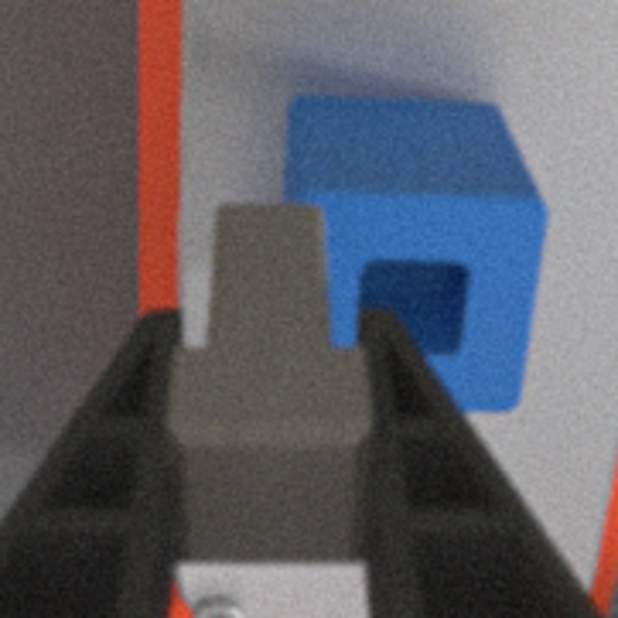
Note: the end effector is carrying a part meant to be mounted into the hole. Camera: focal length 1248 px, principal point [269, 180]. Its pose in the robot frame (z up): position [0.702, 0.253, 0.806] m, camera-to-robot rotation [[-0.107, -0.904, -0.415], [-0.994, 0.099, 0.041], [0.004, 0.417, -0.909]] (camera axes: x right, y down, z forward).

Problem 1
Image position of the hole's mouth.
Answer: [411, 309]

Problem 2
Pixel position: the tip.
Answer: [269, 248]

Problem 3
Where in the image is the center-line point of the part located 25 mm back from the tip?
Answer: [269, 460]

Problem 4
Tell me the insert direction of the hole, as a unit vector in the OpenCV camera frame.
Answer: [0.00, -0.42, 0.91]

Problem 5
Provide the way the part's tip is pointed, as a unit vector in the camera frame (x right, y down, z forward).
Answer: [0.00, -0.52, 0.85]

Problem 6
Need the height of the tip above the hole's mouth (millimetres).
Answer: 3.0 mm

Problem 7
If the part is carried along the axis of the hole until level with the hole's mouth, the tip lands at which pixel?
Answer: [269, 232]

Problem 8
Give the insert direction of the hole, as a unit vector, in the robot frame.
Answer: [0.00, 0.00, -1.00]

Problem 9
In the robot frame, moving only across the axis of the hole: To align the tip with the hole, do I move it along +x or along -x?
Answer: -x

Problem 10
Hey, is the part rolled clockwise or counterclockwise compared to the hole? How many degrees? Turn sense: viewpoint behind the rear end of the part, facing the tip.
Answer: Counterclockwise, 2 deg

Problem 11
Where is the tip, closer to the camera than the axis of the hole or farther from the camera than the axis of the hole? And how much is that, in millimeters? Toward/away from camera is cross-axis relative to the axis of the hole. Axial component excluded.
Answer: Closer, 9.2 mm

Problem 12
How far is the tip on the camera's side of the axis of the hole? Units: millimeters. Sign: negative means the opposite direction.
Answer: 9.2

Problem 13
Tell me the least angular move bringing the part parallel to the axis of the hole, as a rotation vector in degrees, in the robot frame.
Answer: [1, 7, 0]

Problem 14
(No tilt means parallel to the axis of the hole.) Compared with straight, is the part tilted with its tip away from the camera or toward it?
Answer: It's tilted with its tip toward the camera.

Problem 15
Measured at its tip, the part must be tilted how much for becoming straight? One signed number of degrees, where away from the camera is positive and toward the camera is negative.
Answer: +7°

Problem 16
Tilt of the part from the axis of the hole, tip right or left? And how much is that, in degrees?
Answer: Right, 1 deg

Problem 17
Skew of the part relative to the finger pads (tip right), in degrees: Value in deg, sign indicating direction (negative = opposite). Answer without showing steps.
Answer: 0
